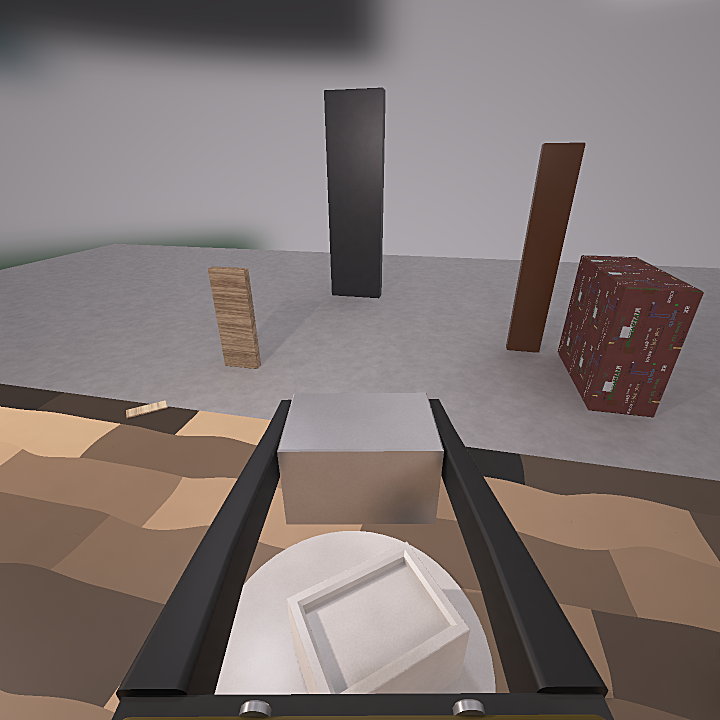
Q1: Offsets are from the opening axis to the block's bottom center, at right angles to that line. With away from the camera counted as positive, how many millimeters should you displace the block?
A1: -4.5 mm
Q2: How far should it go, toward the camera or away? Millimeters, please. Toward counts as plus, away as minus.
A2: +4.5 mm
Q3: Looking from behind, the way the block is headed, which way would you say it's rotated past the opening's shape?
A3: Clockwise.
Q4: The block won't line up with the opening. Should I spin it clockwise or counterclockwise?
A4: Spin it 27° counterclockwise.
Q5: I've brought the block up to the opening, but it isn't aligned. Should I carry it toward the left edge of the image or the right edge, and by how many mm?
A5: The right edge, 6.8 mm
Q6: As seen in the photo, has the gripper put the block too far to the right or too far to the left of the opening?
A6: It has put it too far to the left.
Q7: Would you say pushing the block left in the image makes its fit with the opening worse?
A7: Yes
